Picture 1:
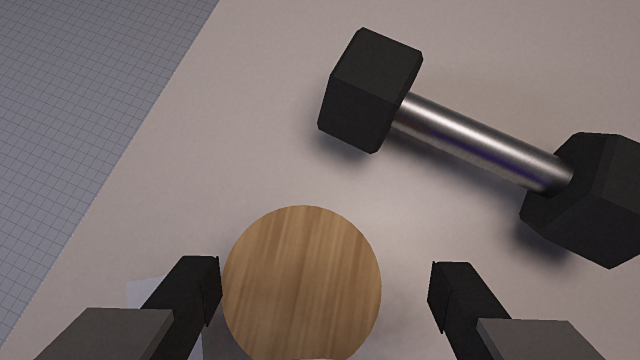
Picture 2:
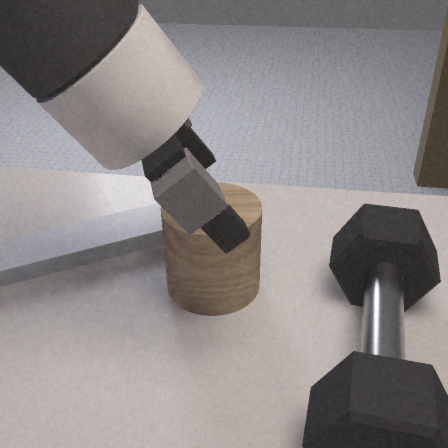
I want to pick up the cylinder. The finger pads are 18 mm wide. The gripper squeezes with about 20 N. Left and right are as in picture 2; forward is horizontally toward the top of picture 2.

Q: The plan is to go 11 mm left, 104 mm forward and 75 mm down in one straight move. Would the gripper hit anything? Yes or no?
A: Yes
